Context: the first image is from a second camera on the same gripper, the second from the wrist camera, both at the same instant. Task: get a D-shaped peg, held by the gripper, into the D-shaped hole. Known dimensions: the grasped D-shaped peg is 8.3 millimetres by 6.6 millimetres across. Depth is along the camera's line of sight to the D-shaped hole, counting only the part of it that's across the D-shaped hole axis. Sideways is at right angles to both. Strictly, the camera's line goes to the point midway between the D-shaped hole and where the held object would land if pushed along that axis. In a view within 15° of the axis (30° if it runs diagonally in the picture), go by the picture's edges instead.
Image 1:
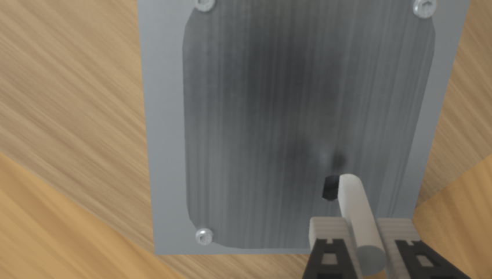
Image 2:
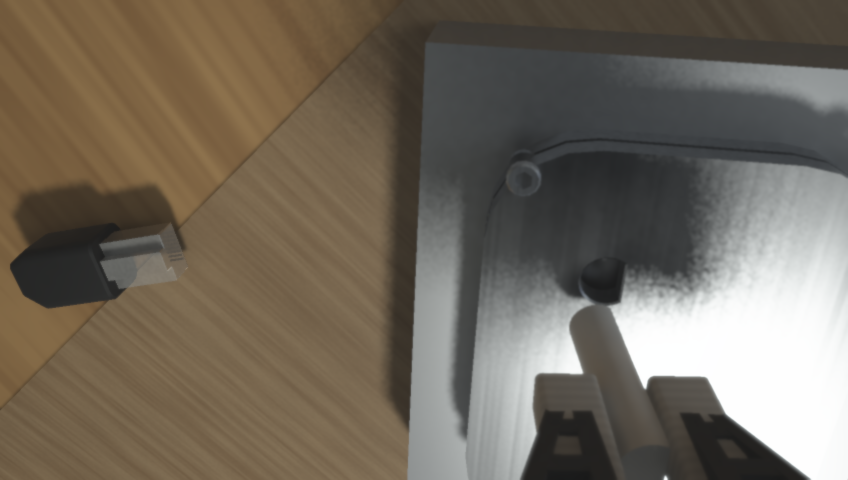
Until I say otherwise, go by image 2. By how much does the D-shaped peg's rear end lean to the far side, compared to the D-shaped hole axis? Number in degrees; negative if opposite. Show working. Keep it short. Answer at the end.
If it were straight, the D-shaped peg would be seen about 32° from end-on
It's seen about 37° from end-on
Its rear end leans 37 - 32 = 5° to the far side, so its leading end points to the near side
Answer: 5

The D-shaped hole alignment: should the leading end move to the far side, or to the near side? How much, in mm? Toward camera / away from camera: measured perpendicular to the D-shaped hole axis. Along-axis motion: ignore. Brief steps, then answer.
Image 2: leading end at (593, 325), D-shaped hole at (606, 282)
Image 1: leading end at (347, 186), D-shaped hole at (332, 188)
Let g be the gap along the axis, d the offset away from image 2's camera, and s the offset to the right in image 2
s ≈ -3.4 mm
In image 2 it looks 6.7 mm out along the axis: 0.49 g + 0.87 d + 0.02 s = 6.7
In image 1 it looks 1.1 mm out along the axis: 0.59 g - 0.8 d - 0.13 s = 1.1
Solving: g = 6.6 mm, d = 4.1 mm
Answer: Near side, 4.1 mm

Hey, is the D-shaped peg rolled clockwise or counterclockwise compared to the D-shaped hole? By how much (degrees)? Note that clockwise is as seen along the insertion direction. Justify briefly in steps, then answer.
Across its leading end, its midline runs from (574, 325) to (613, 325)
Matched to the D-shaped hole, that would run from (574, 325) to (613, 326)
So it's rolled about 2° counterclockwise
Answer: Counterclockwise, 2°

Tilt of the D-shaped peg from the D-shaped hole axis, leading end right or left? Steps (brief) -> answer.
Leading end at (593, 325)
30 mm back along its center line: (644, 459)
If it were straight, that would be at (614, 449)
The difference has a component of 28.2 px right
At about 7.91 px/mm, that's 28.2 / 7.91 = 3.6 mm
Its rear end leans asin(3.6 / 30) = 7° that way, so its leading end points left
Answer: Left
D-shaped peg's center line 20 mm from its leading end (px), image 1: (358, 228)
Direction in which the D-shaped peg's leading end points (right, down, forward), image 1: [0.08, -0.40, 0.91]
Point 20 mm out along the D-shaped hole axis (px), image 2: (620, 347)
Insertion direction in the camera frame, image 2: [0.12, -0.43, 0.89]
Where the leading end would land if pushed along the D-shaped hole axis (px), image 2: (590, 305)
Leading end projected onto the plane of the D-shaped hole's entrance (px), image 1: (341, 174)

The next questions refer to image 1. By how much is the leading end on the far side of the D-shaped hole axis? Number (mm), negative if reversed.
-3.3

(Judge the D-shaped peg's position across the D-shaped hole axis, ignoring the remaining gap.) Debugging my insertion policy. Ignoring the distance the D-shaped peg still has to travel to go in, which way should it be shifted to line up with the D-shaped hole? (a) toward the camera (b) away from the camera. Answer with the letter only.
b

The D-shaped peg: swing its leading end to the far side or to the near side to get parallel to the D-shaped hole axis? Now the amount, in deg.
Near side, 6°

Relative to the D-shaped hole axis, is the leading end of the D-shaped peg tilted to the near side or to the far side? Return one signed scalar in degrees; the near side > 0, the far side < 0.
-6
